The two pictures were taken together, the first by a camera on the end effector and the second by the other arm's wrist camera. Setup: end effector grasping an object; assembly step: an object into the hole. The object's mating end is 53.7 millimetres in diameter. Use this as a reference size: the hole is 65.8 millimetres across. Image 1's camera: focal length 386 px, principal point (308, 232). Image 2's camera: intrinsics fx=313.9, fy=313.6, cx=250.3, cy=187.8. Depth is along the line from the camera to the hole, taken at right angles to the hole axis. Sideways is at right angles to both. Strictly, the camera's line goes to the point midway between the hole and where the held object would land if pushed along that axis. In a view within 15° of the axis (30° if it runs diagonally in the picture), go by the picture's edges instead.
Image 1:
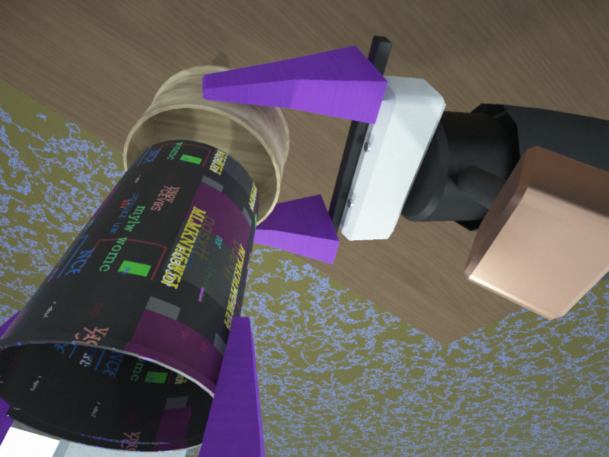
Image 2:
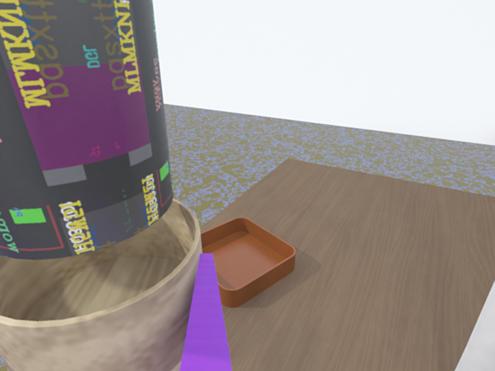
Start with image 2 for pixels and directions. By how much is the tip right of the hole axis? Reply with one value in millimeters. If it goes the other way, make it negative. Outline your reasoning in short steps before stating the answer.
Tip at (86, 203), hole at (96, 239)
Gap along the axis ≈ 14.0 mm
Pushed straight in, it lands at (96, 239)
Its miss has a component of 0.0 px left
Scale that way ≈ 3.36 px/mm
Offset = 0.0 / 3.36 = 0.0 mm
Answer: 0.0
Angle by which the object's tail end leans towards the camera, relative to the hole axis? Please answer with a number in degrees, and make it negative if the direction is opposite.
0
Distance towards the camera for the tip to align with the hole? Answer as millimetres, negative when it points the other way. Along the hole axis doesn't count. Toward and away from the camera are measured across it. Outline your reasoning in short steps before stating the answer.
Image 2: tip at (86, 203), hole at (96, 239)
Image 1: tip at (195, 198), hole at (203, 179)
Let g be the gap along the axis, d the offset away from image 2's camera, and s the offset to the right in image 2
s ≈ 0.0 mm
In image 2 it looks 11.8 mm out along the axis: 0.84 g + 0.54 d = 11.8
In image 1 it looks 0.0 mm across the axis (right is positive): -0.64 d - 0.76 s = 0.0
Solving: g = 14.0 mm, d = 0.0 mm
Answer: 0.0
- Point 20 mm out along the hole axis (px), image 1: (191, 206)
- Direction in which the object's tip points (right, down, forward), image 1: [0.03, -0.66, 0.75]
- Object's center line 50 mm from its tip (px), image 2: (36, 23)
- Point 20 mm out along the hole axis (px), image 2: (81, 186)
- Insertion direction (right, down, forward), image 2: [0.00, 0.89, 0.46]
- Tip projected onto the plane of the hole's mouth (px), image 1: (203, 179)
